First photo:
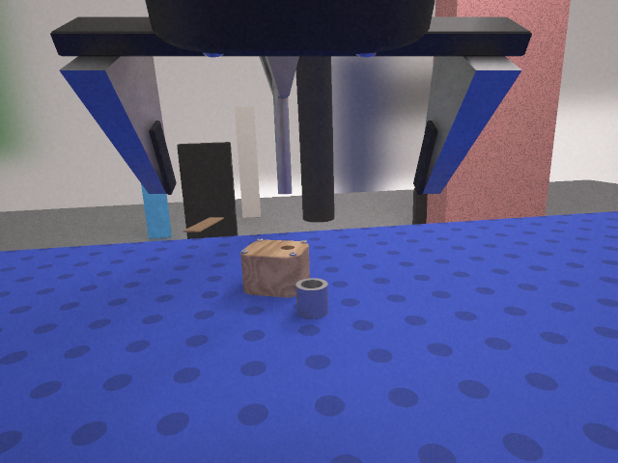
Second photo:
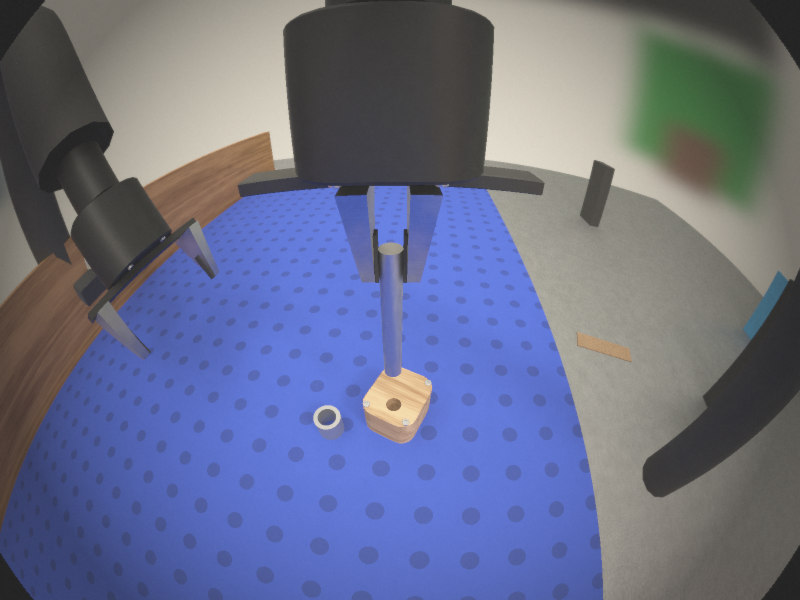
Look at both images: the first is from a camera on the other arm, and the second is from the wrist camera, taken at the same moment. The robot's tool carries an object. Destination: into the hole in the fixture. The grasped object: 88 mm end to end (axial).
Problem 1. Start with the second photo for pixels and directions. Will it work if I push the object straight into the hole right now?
Yes. It's lined up and straight, so guide it straight in.
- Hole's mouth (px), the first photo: x=287, y=247
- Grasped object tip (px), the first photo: x=285, y=193
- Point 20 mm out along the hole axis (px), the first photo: x=286, y=223
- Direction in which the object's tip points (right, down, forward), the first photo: [0.04, 0.97, 0.24]
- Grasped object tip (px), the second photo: x=392, y=370
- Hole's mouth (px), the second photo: x=393, y=404
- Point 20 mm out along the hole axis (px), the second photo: x=393, y=390
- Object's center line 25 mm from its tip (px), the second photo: x=392, y=344
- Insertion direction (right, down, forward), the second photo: [0.00, 0.75, 0.66]
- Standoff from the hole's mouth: 44.9 mm
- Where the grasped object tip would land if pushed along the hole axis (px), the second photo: x=393, y=404
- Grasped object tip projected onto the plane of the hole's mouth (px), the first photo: x=287, y=247
